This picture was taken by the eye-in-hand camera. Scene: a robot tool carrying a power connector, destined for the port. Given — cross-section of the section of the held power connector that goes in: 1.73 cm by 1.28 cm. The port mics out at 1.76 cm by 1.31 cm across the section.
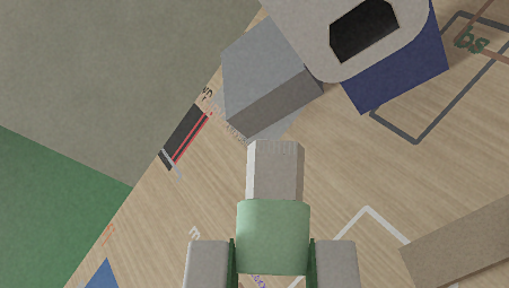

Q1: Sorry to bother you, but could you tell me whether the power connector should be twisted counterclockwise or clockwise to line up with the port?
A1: Counterclockwise
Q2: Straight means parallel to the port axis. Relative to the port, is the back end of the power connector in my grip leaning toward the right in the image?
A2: No
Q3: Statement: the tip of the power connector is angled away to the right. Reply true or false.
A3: true
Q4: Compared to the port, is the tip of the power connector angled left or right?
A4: Right.
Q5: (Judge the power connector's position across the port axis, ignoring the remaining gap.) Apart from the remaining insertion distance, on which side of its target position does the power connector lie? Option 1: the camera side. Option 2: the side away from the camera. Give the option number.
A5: 2
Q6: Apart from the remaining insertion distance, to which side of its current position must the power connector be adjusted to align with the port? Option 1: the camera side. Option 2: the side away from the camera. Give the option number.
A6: 1
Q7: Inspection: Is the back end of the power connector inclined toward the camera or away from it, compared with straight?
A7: The back end is inclined 15.1° away from the camera.
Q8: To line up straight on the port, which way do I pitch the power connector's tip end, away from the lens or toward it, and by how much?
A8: Away from the lens, 15.1°
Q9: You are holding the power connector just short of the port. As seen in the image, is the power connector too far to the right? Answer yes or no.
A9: No
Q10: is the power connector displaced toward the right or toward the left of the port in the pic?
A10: toward the left
